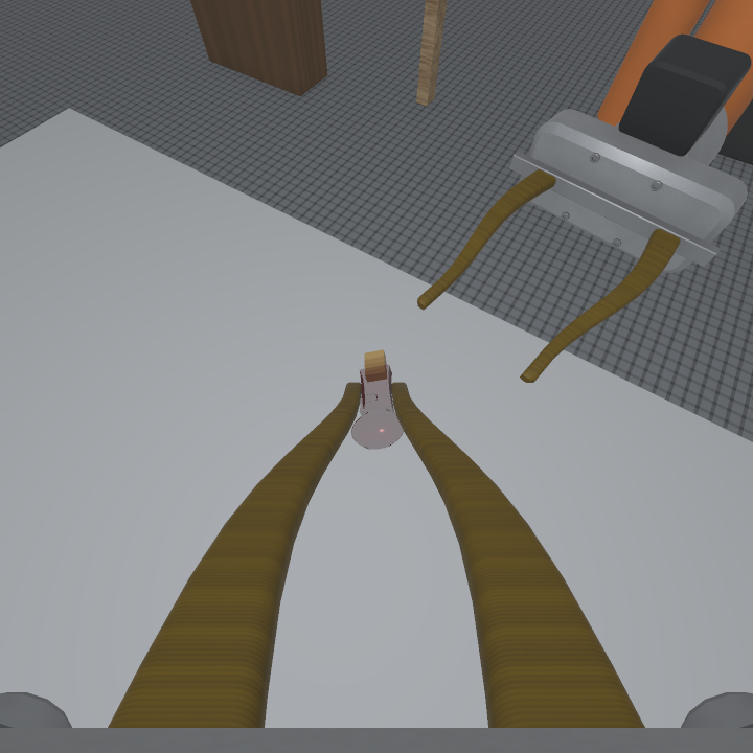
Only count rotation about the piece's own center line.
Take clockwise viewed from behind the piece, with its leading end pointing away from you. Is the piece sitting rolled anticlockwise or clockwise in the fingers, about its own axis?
anticlockwise

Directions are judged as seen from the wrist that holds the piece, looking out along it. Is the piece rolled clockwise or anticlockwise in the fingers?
anticlockwise

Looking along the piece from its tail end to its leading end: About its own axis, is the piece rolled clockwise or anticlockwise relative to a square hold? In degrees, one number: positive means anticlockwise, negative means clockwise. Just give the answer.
14

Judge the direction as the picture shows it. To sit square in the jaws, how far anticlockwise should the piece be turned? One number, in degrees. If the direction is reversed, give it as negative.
-14
